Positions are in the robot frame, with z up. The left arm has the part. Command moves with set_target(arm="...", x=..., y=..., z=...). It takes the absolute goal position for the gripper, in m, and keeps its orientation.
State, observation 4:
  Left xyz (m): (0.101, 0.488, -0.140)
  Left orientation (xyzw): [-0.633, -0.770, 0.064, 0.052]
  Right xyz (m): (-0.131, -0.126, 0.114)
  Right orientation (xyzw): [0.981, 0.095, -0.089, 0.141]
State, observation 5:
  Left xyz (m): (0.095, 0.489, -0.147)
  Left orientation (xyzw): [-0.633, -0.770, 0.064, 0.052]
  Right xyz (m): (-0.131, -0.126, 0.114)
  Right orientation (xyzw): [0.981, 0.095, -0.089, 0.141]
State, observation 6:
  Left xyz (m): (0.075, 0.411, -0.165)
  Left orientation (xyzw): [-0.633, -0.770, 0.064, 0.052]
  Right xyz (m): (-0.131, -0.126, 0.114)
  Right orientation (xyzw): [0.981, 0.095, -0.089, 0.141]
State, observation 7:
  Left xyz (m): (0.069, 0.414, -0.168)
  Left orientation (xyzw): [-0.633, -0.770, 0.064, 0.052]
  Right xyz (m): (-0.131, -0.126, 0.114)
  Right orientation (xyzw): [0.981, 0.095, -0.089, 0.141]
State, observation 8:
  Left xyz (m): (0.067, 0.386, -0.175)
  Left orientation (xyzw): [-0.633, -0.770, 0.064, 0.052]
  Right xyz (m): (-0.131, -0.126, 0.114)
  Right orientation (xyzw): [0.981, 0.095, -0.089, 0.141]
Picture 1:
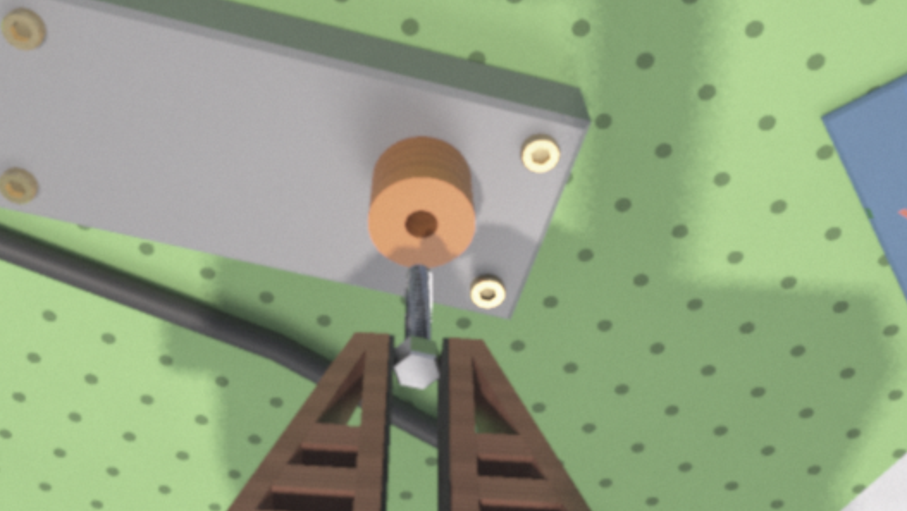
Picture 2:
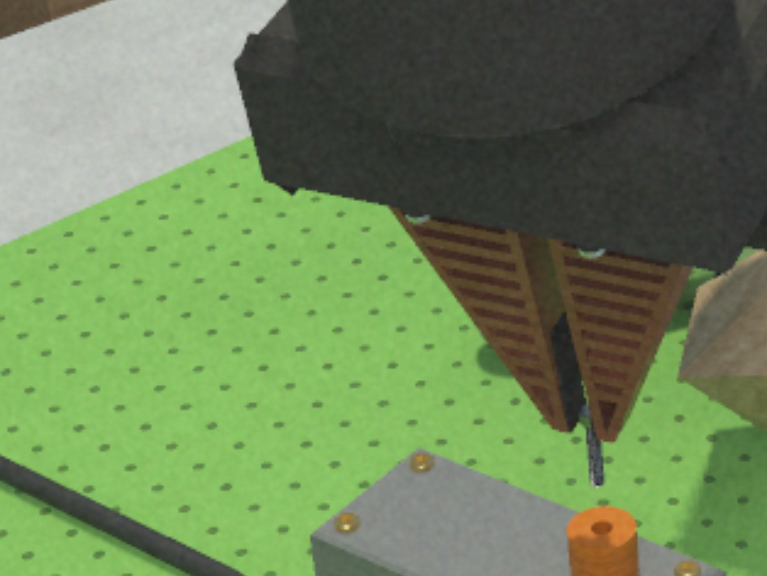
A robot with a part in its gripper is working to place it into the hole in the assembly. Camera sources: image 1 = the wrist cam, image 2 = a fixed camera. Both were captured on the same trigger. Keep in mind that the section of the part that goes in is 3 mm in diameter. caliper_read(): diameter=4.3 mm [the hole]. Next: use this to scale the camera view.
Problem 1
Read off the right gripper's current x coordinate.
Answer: -0.131
